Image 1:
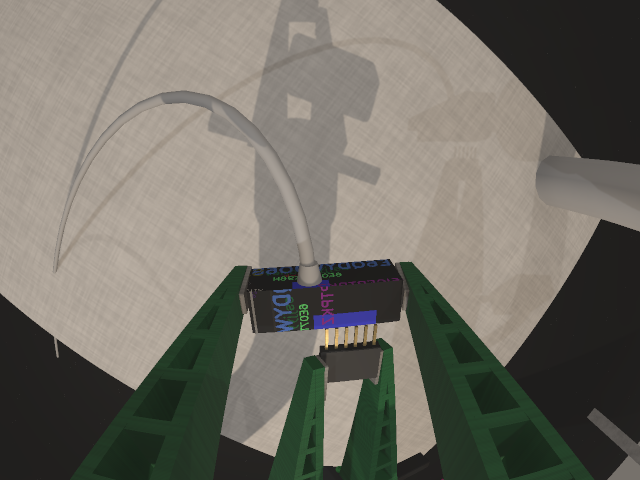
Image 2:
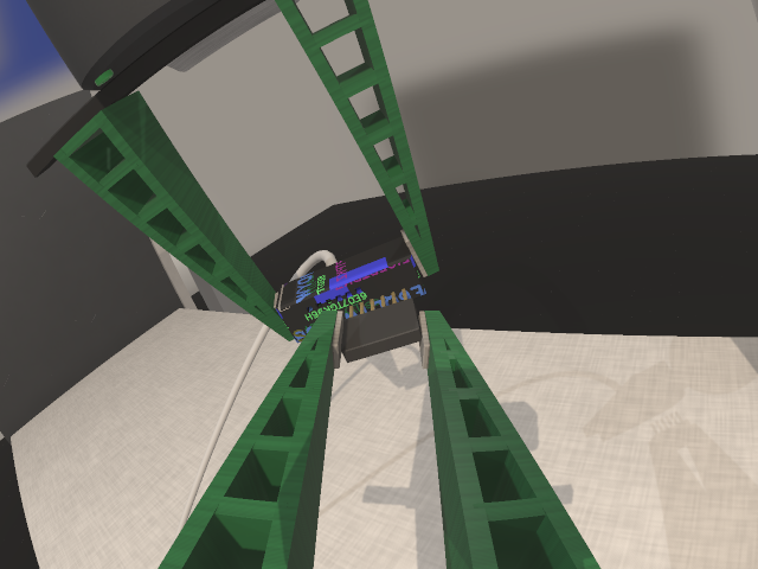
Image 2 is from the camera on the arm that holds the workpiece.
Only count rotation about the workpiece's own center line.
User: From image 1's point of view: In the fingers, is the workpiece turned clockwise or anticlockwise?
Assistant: clockwise
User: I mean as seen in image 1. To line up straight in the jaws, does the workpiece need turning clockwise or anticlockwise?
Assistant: anticlockwise
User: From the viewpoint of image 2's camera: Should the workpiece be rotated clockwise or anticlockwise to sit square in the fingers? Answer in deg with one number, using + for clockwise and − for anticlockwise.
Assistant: 19
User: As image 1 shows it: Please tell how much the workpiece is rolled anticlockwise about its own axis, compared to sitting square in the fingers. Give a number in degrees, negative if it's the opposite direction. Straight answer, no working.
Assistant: -19
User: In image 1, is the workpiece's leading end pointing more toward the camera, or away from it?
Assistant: toward
